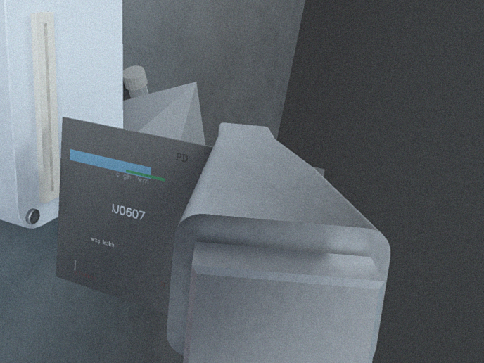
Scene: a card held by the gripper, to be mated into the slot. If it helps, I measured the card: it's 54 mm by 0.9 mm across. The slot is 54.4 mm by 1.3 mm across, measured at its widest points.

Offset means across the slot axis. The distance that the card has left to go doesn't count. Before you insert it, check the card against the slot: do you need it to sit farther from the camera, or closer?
Closer
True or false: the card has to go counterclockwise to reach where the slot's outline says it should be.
True.
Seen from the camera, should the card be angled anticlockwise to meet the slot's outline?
Yes
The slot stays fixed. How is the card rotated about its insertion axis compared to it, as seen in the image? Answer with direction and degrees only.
clockwise 6 degrees
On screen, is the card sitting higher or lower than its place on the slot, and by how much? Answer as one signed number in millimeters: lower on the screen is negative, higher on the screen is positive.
-26 mm
